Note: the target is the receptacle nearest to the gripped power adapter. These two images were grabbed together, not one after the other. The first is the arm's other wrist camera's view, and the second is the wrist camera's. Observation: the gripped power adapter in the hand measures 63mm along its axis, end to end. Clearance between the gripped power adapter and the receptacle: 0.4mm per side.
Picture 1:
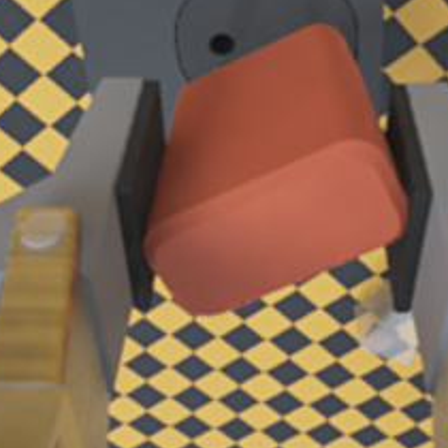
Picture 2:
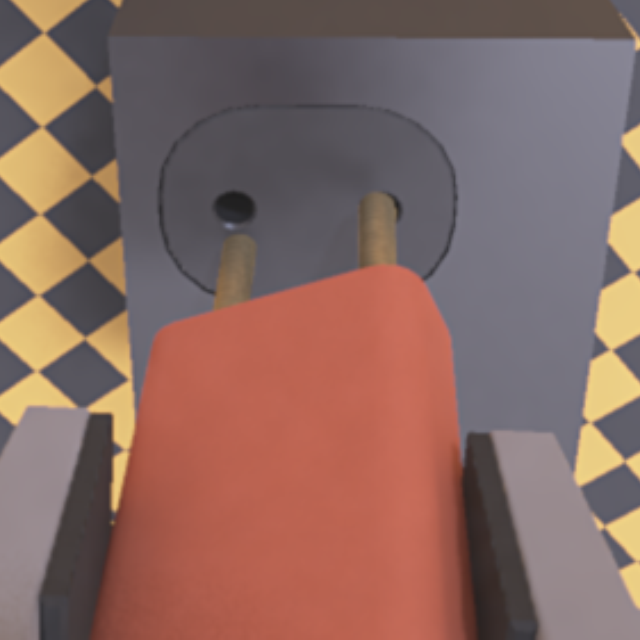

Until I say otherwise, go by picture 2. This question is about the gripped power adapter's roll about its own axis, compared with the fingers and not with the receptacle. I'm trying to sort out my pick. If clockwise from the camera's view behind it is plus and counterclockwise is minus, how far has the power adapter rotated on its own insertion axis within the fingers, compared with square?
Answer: -27.0°

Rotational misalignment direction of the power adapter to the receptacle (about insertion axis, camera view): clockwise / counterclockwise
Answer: counterclockwise

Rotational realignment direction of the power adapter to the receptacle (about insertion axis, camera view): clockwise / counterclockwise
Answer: clockwise

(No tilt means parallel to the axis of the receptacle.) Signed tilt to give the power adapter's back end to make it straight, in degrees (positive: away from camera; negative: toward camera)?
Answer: -6.6°

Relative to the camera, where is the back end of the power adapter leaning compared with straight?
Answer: Away from the camera

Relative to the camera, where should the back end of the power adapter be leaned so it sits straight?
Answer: Toward the camera

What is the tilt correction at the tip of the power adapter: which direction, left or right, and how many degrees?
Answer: Left, 3.0°

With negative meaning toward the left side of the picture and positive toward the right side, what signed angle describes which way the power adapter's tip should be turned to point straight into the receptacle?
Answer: -3.0°
